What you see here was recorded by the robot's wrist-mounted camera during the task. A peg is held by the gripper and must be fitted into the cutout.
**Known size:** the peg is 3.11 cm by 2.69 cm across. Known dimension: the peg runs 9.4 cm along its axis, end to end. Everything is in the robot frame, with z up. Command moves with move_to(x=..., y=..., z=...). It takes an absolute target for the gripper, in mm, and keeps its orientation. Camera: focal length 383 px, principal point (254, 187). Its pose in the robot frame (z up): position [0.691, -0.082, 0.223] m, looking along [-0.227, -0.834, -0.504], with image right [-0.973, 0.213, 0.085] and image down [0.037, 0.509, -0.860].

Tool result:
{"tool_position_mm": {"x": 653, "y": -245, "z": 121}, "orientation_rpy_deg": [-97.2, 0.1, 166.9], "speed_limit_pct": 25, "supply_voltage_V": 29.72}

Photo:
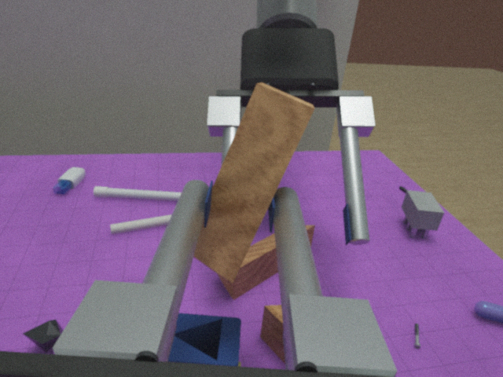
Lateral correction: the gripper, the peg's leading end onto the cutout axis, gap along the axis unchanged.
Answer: move_to(x=658, y=-241, z=122)

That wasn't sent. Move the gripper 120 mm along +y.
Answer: move_to(x=653, y=-125, z=121)
